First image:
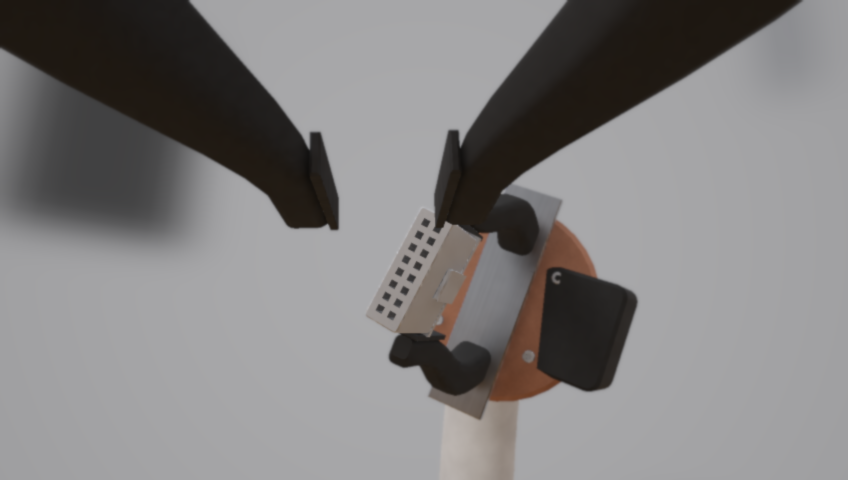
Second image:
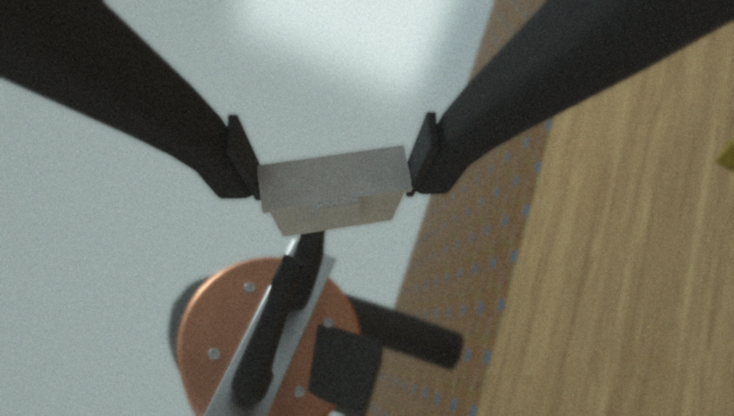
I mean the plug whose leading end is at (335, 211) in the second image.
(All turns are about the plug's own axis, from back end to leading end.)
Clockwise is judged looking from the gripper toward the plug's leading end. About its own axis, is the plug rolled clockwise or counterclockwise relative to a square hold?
Counterclockwise
